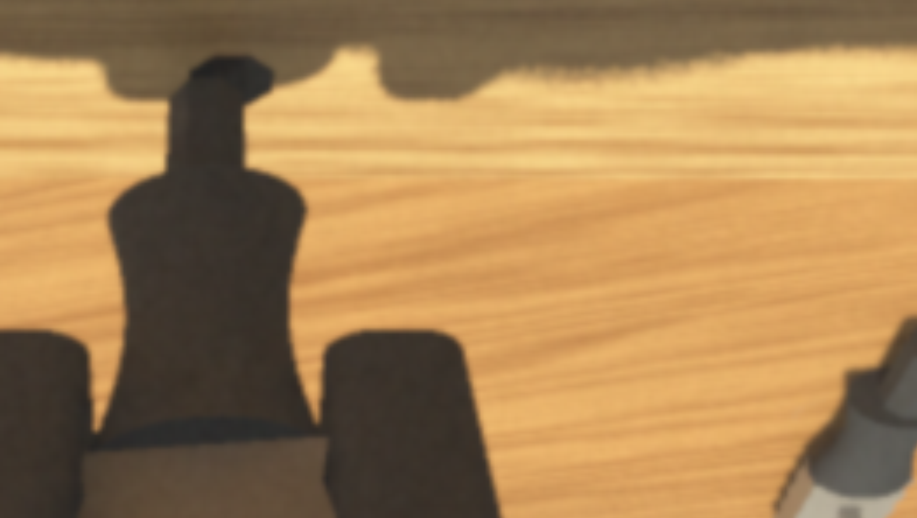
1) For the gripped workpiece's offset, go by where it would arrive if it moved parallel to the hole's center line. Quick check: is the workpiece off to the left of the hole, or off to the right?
It's off to the left.

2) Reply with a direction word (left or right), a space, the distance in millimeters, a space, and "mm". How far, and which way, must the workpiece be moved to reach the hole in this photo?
right 1.8 mm

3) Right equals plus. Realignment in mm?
1.8 mm

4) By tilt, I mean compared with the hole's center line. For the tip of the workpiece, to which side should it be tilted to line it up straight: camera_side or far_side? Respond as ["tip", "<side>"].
["tip", "camera_side"]
